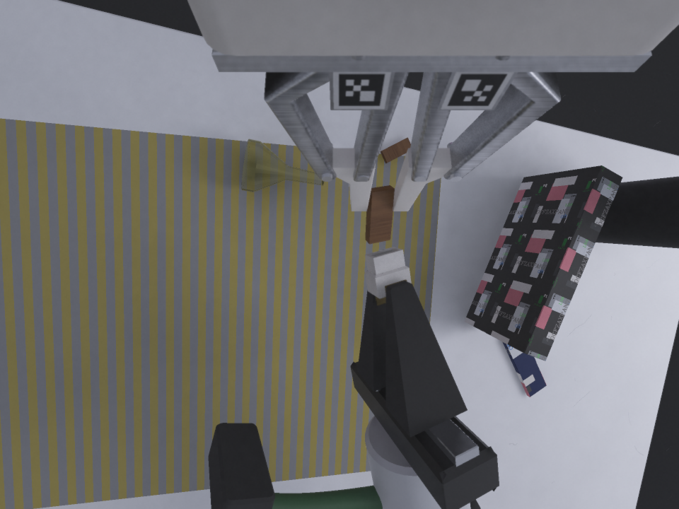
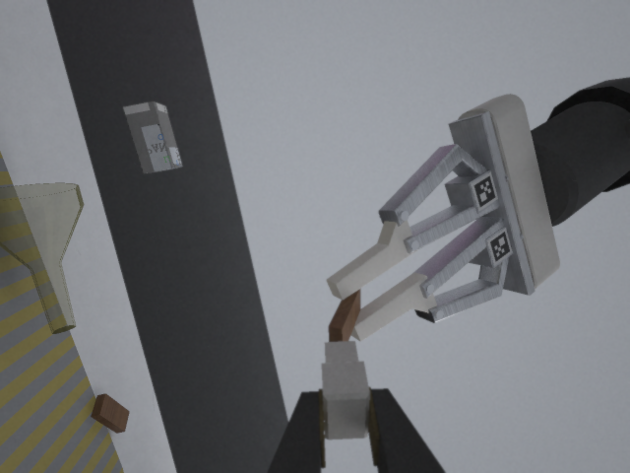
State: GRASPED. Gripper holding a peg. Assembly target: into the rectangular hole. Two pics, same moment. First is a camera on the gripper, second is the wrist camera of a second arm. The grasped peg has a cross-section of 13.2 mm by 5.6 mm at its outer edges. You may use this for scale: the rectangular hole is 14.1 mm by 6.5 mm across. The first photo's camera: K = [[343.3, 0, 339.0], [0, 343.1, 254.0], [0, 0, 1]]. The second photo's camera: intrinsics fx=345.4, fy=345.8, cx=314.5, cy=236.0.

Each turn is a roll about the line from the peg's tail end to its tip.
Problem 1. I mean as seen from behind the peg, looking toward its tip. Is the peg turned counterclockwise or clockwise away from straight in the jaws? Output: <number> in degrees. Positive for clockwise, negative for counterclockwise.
-21
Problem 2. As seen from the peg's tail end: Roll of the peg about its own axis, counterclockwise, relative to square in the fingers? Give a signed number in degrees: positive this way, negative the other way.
21
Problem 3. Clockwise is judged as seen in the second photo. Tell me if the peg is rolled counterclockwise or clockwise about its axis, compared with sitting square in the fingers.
Clockwise
